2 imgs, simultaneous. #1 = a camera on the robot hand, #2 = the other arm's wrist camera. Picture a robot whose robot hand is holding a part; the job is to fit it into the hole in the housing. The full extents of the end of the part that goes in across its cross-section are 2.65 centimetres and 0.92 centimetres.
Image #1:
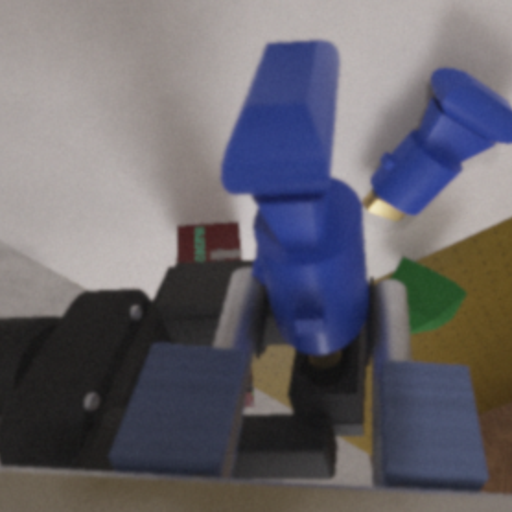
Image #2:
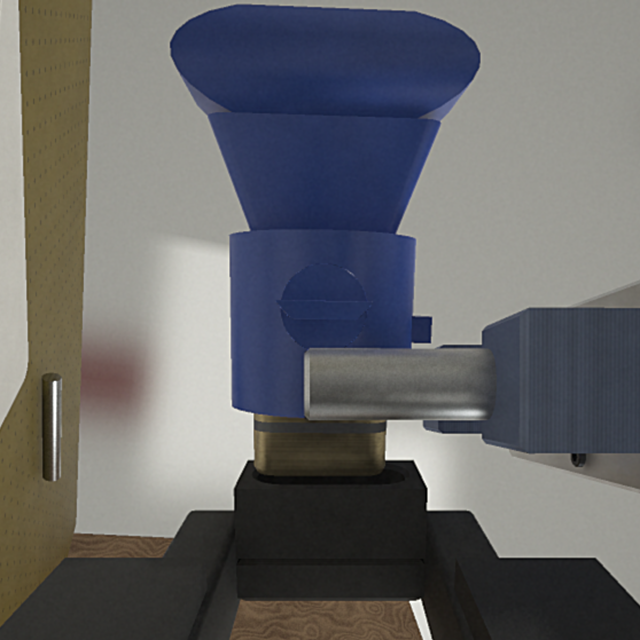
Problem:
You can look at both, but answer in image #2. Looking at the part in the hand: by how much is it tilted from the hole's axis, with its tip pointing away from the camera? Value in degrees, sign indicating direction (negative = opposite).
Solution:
-1

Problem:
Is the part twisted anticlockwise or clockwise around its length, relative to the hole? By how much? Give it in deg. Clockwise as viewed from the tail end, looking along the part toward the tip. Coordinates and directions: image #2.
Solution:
2 deg anticlockwise

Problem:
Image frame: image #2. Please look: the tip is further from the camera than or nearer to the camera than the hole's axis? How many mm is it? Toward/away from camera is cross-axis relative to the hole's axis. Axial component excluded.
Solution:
0.5 mm nearer

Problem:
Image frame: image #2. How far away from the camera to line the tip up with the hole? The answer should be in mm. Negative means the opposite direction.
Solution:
0.5

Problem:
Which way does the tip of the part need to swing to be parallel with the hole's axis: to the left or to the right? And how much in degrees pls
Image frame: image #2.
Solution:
1 deg right

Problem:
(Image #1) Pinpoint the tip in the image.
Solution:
(326, 332)

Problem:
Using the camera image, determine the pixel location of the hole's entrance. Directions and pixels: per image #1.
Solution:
(328, 340)

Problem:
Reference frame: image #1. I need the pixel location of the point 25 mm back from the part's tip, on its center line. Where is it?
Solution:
(317, 274)

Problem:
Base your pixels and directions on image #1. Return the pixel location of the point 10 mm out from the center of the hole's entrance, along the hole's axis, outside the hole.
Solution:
(324, 318)

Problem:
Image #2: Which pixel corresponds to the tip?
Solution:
(319, 469)

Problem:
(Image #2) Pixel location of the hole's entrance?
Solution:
(330, 472)

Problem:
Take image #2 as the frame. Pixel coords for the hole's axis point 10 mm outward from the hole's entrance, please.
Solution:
(330, 425)

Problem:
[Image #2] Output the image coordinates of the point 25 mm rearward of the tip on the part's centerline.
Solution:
(321, 346)

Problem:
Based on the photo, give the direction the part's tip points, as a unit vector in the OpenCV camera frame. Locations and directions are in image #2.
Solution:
[-0.02, 0.98, 0.18]

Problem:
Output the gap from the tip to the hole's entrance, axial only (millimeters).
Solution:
0.9

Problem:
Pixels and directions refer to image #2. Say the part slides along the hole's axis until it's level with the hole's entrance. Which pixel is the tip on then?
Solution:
(319, 473)

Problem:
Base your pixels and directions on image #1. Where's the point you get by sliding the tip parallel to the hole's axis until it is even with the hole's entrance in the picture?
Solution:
(327, 334)
